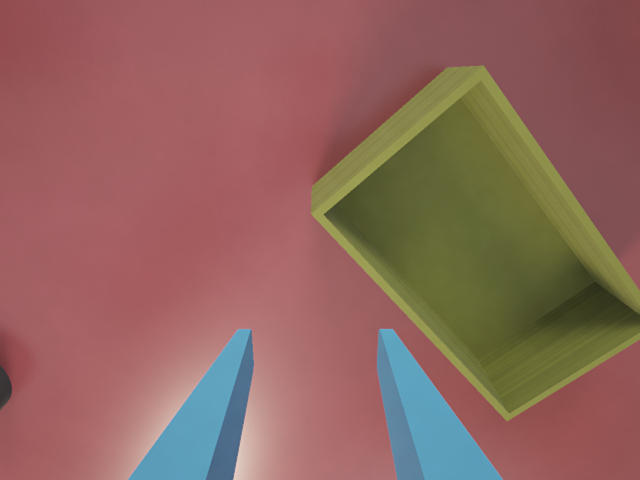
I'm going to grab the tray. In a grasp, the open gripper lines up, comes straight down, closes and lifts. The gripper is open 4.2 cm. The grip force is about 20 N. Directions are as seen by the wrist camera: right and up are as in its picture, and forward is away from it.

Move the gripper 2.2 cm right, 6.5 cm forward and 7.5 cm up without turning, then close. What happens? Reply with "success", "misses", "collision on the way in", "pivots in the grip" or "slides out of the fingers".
success

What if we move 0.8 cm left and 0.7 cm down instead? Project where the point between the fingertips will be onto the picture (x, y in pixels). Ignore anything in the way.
(291, 368)

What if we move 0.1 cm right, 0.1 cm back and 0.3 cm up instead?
(317, 339)

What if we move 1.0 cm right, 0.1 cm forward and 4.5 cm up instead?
(346, 214)

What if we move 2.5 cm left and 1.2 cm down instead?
(241, 382)
